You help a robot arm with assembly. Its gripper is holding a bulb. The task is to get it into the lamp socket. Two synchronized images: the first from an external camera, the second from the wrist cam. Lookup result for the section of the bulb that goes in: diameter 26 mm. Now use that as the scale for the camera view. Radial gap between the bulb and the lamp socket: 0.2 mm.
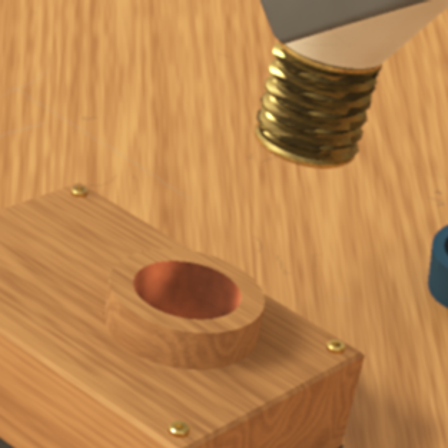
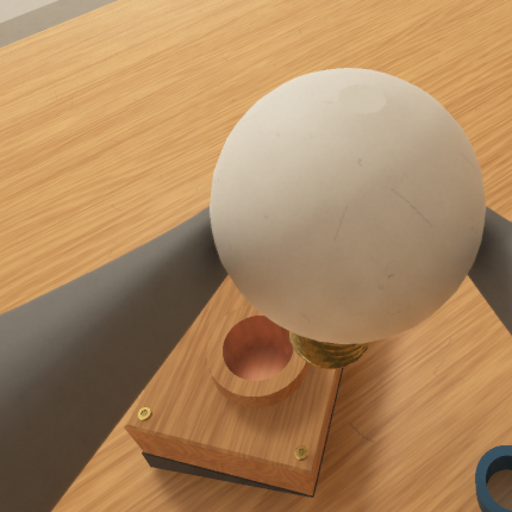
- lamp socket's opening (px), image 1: (187, 289)
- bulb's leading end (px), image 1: (304, 144)
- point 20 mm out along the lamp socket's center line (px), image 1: (200, 216)
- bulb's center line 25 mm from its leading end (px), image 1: (330, 47)
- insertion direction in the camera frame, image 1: [-0.18, 0.80, 0.58]
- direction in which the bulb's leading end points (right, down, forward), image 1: [-0.23, 0.79, 0.56]
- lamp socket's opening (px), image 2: (258, 346)
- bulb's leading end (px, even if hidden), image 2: (330, 331)
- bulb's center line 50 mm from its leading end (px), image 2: (344, 232)
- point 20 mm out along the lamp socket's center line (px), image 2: (254, 319)
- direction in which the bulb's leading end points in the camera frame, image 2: [-0.09, 0.65, 0.76]
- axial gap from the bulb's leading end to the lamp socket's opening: 0.0341 m
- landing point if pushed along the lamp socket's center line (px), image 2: (327, 377)
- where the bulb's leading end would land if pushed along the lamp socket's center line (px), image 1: (277, 266)
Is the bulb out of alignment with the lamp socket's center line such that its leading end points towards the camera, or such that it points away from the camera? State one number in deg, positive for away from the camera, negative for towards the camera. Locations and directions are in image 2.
2.2
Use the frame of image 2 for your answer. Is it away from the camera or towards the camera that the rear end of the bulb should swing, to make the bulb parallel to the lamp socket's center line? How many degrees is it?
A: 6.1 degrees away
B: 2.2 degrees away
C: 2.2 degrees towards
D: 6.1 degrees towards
B
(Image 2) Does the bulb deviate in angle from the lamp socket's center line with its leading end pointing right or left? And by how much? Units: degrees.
left, 1.4 degrees
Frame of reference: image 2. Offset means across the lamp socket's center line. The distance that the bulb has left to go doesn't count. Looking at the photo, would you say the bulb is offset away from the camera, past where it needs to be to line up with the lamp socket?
No
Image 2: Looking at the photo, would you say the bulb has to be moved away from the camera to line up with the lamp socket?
Yes
